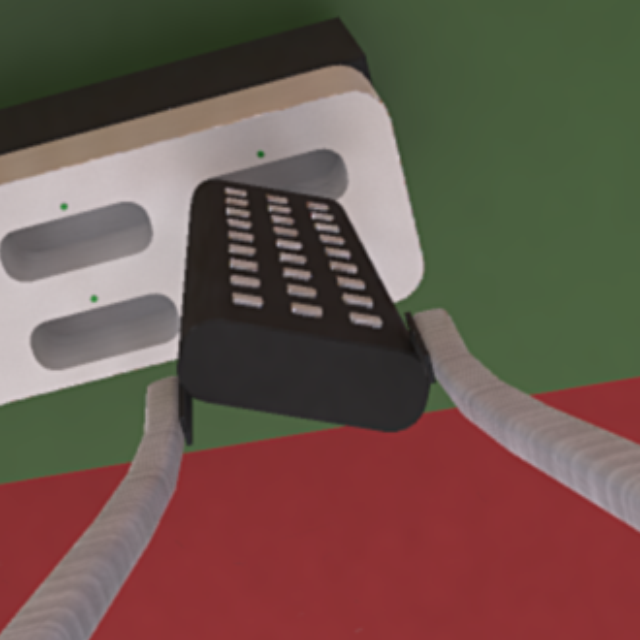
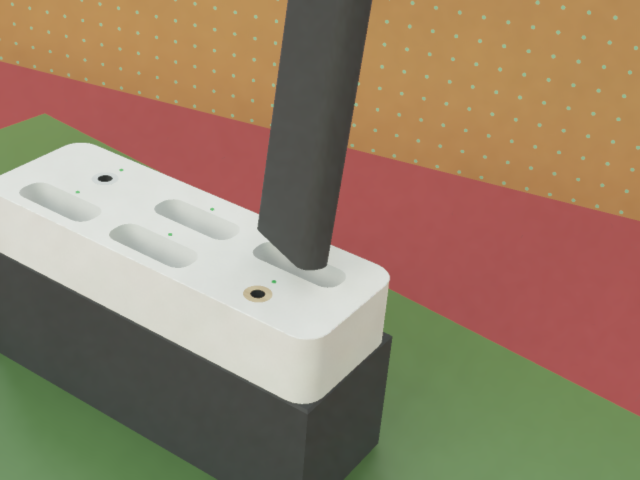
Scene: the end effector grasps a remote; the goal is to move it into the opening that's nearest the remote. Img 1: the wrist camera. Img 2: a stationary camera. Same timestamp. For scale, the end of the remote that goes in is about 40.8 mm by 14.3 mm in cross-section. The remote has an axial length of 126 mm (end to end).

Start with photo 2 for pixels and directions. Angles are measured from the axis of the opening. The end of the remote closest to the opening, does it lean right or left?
It leans left.

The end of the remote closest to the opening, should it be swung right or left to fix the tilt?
It should be swung right.

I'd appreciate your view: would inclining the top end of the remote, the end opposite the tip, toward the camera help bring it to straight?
Yes

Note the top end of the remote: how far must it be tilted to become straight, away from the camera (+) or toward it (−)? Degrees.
-5.8°

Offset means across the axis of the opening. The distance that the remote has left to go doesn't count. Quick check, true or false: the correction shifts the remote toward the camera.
False

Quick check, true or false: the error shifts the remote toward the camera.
True

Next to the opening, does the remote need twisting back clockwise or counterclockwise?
counterclockwise

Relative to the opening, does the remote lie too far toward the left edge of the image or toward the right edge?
It lies too far toward the left edge.

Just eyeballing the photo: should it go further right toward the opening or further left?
It should go further right.

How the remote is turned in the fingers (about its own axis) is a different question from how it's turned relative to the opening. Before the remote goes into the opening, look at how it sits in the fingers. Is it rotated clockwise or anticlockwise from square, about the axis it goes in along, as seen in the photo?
It's rotated clockwise from square.

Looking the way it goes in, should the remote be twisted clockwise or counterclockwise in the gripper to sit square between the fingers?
It should be twisted counterclockwise in the gripper.
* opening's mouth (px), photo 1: (270, 190)
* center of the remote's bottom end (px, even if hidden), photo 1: (268, 214)
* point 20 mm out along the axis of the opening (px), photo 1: (276, 215)
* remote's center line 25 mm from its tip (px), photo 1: (272, 236)
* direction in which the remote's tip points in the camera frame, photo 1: [0.00, -0.19, 0.98]
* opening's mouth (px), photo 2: (298, 264)
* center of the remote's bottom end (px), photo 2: (291, 246)
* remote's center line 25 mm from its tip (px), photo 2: (299, 190)
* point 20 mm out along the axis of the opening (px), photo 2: (301, 222)
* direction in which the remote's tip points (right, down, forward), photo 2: [-0.15, 0.89, 0.44]
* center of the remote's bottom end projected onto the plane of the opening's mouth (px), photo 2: (290, 265)
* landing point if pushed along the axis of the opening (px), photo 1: (265, 203)

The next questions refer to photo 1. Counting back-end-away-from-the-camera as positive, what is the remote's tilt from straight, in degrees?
-7.3 degrees

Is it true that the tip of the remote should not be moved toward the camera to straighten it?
No
